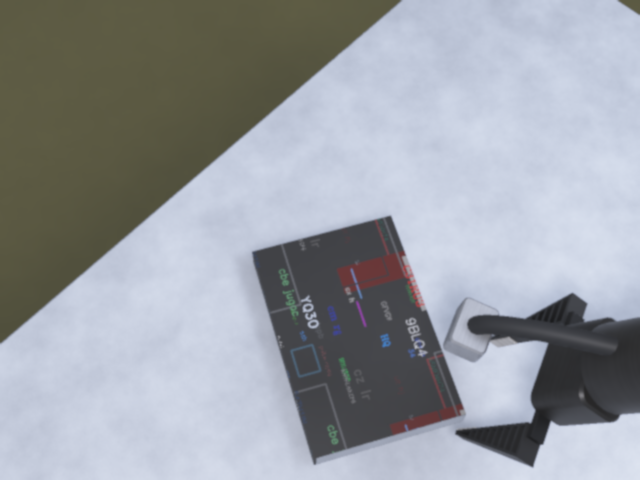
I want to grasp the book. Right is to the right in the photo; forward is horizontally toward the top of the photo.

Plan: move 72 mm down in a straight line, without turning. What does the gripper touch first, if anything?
The table
